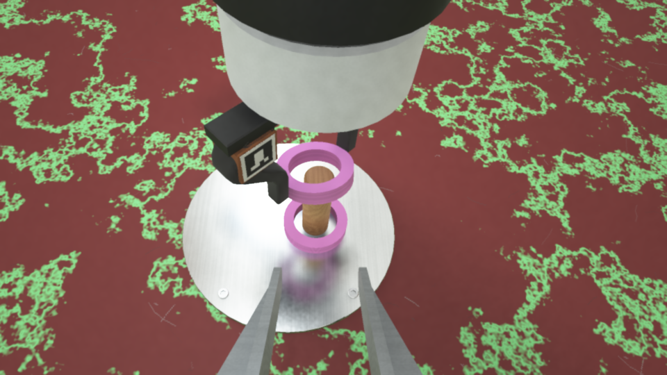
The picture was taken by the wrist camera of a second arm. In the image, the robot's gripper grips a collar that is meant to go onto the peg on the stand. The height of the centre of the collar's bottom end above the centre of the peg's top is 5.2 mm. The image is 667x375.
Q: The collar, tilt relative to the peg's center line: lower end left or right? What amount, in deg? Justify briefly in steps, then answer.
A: Lower end at [315, 177]
10 mm back along its center line: [314, 162]
If it were straight, that would be at [316, 165]
The difference has a component of 2.0 px left
At about 2.13 px/mm, that's 2.0 / 2.13 = 0.9 mm
Its tail end leans asin(0.9 / 10) = 5° that way, so its lower end points right
Answer: Right, 5°
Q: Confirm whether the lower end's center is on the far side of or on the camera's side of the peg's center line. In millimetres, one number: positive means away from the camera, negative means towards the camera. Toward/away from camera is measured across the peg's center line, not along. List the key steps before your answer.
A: Lower end at [315, 177], peg at [319, 176]
Gap along the axis ≈ 5.2 mm
Pushed straight on, it lands at [314, 183]
Its miss has a component of 7.3 px towards the camera
Scale that way ≈ 1.65 px/mm
Offset = 7.3 / 1.65 = 4.4 mm
Answer: -4.4
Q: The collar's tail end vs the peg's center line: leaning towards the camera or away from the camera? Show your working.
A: If it were straight, the collar would be seen about 35° from end-on
It's seen about 48° from end-on
Its tail end leans 48 - 35 = 13° away from the camera, so its lower end points towards the camera
Answer: Away
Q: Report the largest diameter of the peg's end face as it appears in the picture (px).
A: 26 px
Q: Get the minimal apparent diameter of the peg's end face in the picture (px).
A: 21 px
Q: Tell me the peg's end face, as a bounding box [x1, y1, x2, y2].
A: [306, 166, 332, 187]
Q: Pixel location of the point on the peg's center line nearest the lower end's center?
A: [319, 170]
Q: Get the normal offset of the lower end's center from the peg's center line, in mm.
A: 4.8 mm
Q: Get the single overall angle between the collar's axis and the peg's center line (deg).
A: 14°
